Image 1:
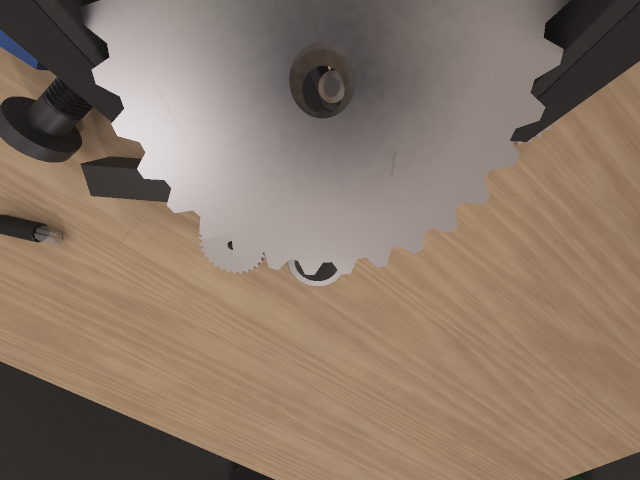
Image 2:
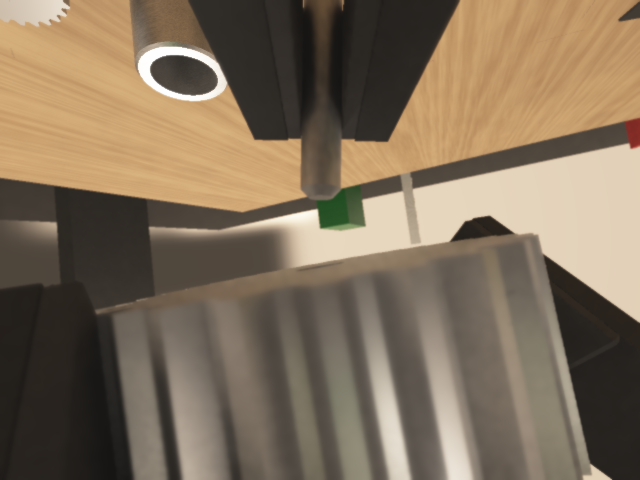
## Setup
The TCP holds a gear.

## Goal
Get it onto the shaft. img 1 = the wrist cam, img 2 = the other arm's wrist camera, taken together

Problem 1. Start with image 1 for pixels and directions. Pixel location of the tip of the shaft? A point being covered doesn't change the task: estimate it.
[331, 87]

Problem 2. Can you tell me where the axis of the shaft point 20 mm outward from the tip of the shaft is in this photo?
[310, 93]

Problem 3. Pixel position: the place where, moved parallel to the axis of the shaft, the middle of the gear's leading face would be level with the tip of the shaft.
[331, 88]

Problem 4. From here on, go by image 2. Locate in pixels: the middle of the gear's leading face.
[319, 266]

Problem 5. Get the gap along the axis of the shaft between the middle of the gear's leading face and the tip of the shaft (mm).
9.9 mm

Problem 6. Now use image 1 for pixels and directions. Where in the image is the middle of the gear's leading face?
[323, 90]

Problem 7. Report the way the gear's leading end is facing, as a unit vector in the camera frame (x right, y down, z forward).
[0.01, -0.44, 0.90]

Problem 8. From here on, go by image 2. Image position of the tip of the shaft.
[320, 197]

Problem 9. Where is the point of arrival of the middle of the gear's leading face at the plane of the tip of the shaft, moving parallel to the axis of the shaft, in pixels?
[320, 197]

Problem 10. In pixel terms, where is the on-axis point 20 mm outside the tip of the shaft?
[318, 339]

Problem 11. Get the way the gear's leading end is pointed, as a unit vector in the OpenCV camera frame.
[-0.18, -0.98, 0.06]

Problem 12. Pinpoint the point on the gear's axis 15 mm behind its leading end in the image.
[338, 373]

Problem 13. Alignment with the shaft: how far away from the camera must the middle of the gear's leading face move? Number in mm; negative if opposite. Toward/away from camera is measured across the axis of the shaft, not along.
-0.1

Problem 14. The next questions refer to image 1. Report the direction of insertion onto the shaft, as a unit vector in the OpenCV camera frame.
[0.18, -0.51, 0.84]

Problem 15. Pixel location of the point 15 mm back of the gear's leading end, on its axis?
[322, 84]

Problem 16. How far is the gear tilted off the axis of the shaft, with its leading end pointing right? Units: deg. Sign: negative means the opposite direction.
-10

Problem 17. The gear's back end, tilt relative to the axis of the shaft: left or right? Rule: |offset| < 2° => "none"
Right
